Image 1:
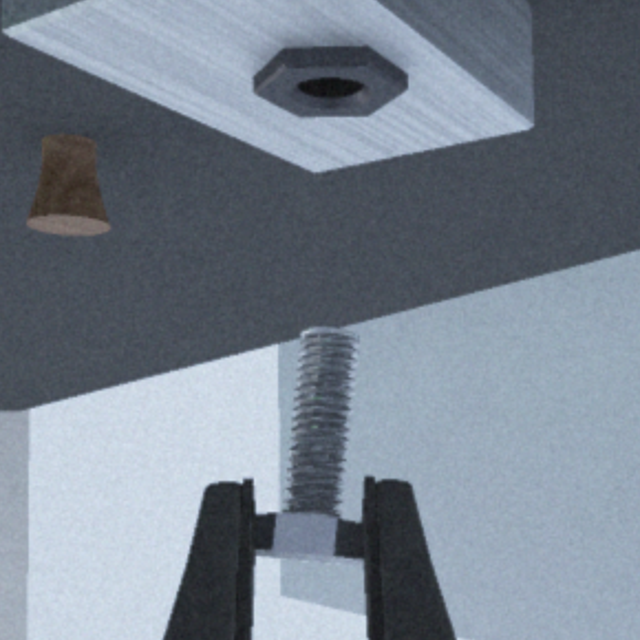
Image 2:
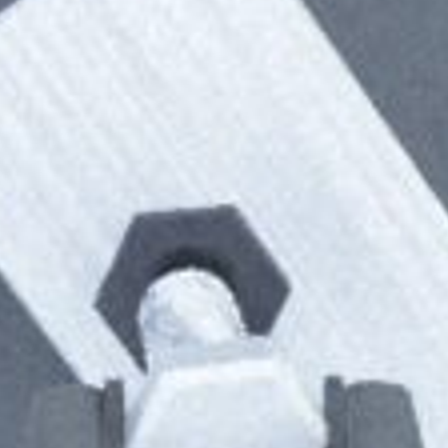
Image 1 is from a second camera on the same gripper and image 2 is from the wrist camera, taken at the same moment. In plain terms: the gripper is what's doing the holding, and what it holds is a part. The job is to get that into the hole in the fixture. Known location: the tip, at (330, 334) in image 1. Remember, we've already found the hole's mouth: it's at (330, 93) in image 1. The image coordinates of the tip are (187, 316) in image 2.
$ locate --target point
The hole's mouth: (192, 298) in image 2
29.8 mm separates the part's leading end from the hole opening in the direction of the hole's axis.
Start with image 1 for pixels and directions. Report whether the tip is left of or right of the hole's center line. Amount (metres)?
Left, 0.0003 m
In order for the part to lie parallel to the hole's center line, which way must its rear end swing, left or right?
Right
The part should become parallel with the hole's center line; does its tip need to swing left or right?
Left
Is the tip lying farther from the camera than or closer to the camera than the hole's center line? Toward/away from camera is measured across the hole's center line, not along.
Farther
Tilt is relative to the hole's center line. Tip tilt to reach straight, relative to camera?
5.9° toward the camera.
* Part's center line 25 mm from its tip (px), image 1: (310, 528)
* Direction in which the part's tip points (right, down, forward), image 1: [0.10, -0.98, 0.17]
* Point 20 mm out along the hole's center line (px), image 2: (188, 348)
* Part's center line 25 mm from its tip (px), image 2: (222, 435)
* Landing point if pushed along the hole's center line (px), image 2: (193, 246)
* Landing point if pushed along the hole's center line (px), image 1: (328, 108)
